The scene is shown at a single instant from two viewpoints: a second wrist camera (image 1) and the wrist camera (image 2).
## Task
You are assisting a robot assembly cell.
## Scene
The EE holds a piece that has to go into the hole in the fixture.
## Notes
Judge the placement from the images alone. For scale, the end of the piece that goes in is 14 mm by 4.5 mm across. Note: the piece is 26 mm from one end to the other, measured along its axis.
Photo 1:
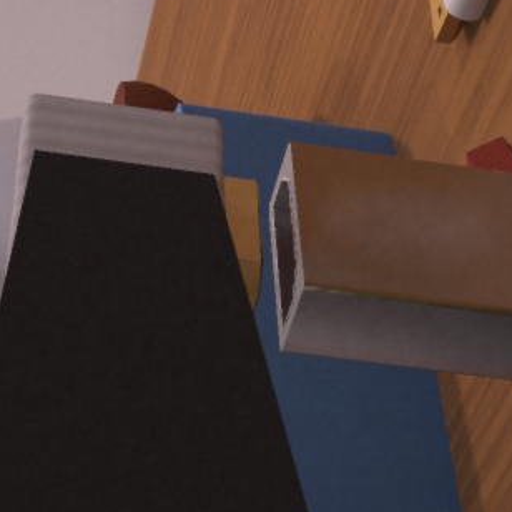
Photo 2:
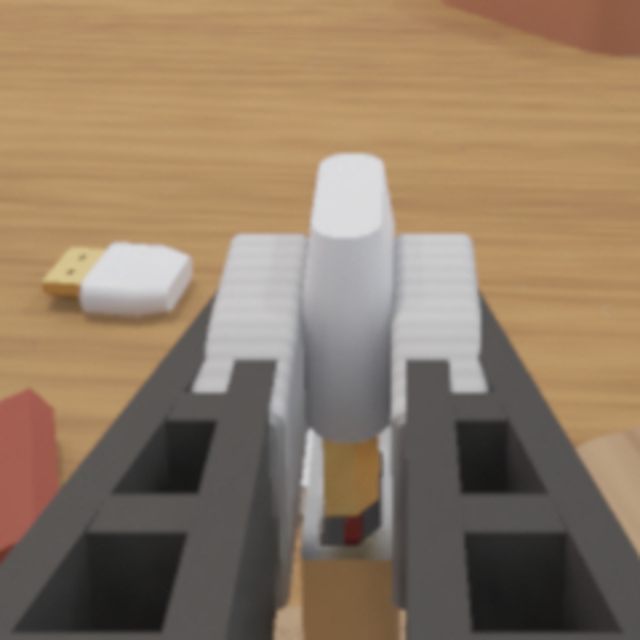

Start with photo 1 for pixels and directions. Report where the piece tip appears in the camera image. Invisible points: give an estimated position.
(255, 239)

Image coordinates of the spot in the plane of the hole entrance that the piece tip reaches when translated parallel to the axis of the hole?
(285, 243)

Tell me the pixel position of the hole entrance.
(285, 243)

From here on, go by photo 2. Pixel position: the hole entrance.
(353, 488)

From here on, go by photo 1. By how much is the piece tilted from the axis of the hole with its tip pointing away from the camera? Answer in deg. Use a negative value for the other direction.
-1

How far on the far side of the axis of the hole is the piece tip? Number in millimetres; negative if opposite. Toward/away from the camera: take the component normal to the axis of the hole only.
-0.1

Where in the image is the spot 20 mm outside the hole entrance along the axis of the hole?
(51, 212)

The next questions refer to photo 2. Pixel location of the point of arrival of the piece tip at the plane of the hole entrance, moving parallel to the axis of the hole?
(354, 488)

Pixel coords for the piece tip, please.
(354, 463)

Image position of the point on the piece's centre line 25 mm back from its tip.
(349, 203)

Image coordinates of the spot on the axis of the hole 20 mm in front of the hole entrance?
(351, 286)

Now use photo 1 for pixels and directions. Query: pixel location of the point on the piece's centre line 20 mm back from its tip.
(20, 208)

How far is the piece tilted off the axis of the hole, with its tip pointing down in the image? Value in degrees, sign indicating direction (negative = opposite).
0

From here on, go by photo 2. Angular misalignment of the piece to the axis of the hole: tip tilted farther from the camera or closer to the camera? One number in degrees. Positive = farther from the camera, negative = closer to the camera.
0
